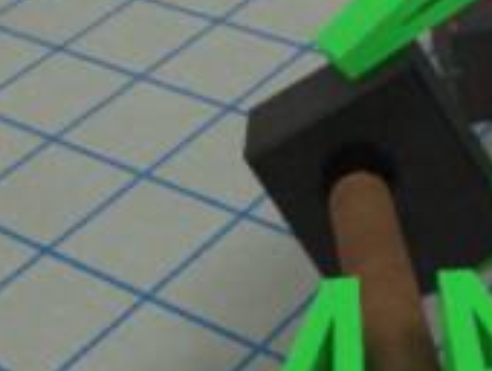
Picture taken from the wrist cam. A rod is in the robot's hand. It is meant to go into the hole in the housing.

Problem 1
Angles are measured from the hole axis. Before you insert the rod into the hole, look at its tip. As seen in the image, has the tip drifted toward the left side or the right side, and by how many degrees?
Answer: The left side, 4 degrees
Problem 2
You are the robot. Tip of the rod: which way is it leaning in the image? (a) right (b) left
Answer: b
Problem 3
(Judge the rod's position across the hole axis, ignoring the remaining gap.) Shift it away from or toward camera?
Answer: Away
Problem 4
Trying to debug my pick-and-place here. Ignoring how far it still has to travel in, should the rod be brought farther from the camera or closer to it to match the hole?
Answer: Farther
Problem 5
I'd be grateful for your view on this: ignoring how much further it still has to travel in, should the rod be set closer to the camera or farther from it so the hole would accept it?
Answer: farther
